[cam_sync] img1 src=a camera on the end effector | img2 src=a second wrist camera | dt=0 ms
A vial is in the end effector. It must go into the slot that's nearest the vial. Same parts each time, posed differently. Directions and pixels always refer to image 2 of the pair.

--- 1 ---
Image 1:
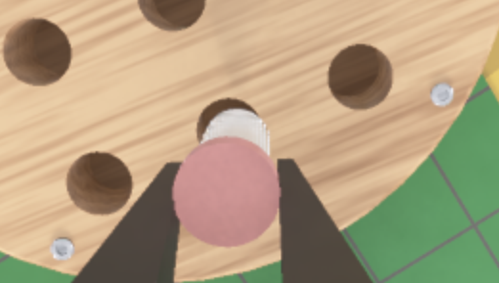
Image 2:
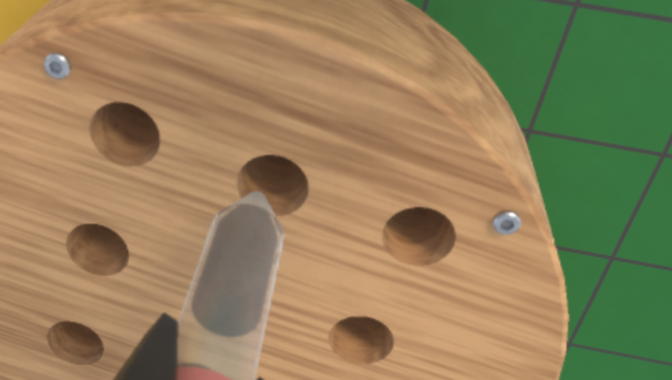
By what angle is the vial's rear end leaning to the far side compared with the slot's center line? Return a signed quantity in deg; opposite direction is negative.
0
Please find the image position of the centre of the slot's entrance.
(272, 186)
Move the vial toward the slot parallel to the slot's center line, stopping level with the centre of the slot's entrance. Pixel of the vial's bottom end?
(261, 181)

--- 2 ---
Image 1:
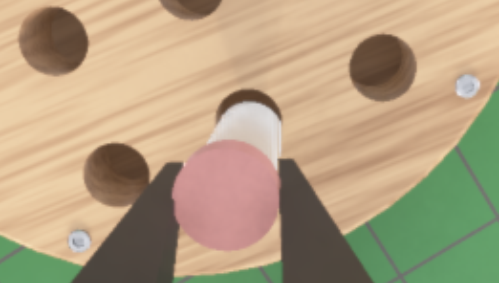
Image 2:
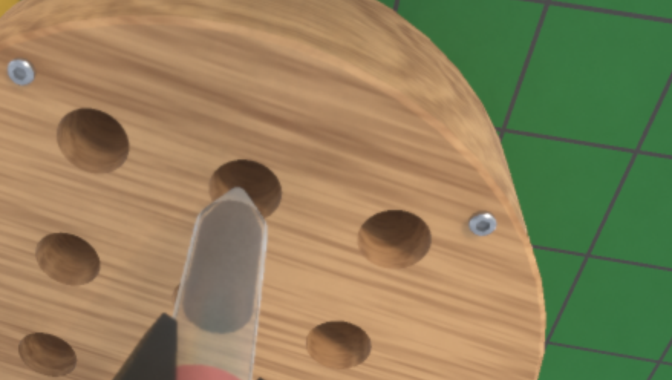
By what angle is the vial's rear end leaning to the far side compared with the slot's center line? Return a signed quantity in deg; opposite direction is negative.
0
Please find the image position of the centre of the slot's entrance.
(245, 191)
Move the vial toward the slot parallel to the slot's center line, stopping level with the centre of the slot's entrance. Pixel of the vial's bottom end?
(239, 188)

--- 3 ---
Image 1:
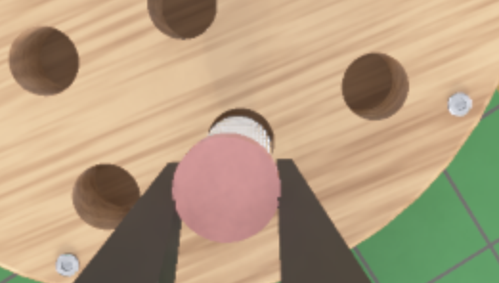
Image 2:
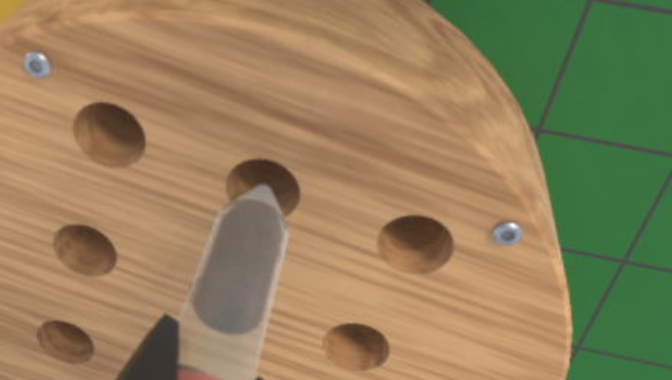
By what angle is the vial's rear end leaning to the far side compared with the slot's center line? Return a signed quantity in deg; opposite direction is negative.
0
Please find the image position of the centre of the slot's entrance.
(262, 191)
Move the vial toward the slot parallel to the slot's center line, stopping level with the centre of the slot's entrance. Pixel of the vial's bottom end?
(263, 191)
